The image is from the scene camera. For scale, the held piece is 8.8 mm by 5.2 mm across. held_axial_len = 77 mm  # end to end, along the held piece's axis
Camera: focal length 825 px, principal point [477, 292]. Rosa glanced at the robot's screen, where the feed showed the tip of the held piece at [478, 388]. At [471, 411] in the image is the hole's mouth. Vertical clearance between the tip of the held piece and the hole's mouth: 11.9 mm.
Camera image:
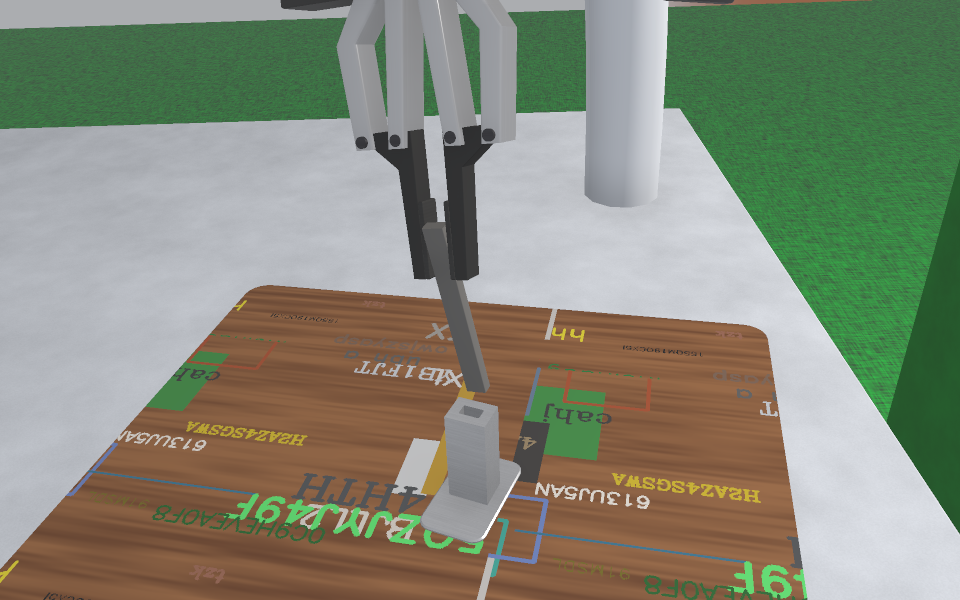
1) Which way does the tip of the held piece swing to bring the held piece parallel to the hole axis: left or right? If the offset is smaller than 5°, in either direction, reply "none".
left

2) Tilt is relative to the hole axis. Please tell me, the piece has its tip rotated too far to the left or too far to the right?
Too far to the right.

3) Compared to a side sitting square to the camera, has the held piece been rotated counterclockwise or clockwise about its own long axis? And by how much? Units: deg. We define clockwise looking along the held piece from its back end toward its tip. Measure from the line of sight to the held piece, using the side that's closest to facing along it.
clockwise, 32°

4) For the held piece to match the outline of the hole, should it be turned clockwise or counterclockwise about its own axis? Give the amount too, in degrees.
0°

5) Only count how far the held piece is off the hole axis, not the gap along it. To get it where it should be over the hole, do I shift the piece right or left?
left

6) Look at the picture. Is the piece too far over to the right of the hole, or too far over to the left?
right

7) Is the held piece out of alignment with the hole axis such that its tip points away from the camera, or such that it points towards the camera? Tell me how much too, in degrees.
towards, 1°

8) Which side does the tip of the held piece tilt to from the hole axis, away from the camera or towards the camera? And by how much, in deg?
towards, 1°

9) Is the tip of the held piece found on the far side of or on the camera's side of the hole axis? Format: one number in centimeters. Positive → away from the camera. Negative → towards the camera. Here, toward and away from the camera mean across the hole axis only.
+0.05
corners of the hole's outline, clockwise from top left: [463, 405], [484, 410], [478, 418], [458, 413]
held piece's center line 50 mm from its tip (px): [451, 286]
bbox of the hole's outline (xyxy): [458, 405, 484, 418]
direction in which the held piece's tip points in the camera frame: [0.21, 0.85, 0.49]
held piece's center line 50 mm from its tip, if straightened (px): [474, 284]
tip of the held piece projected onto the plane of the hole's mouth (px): [479, 410]
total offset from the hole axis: 0.35 cm
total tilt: 10°
